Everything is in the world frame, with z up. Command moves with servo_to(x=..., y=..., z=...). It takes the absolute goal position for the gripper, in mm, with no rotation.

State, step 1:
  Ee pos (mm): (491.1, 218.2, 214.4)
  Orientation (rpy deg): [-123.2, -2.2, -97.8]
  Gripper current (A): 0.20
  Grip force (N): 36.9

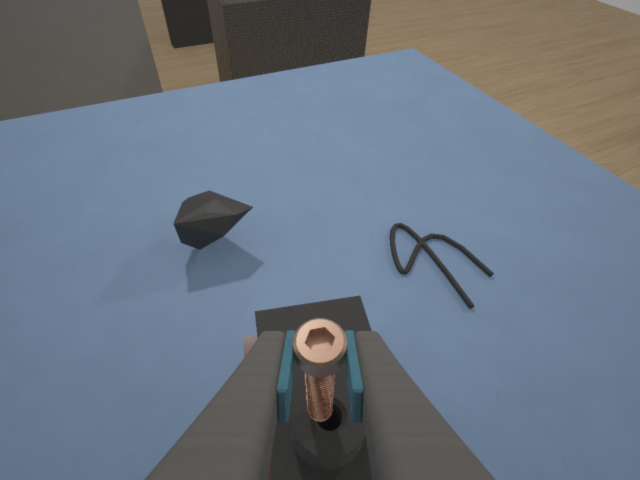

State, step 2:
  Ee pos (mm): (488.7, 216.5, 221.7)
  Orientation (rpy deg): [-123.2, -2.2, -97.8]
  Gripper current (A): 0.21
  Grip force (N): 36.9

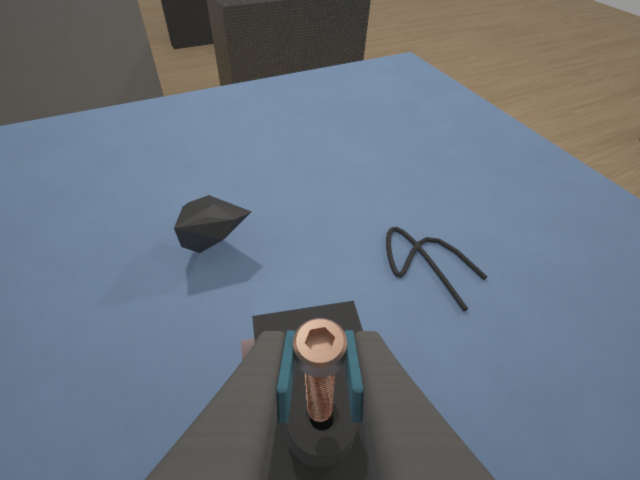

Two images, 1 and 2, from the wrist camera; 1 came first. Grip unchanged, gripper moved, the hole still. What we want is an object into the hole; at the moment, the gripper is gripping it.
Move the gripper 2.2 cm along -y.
servo_to(x=488.7, y=194.5, z=221.7)
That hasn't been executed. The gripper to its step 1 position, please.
servo_to(x=491.1, y=218.2, z=214.4)
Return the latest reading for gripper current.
0.21 A
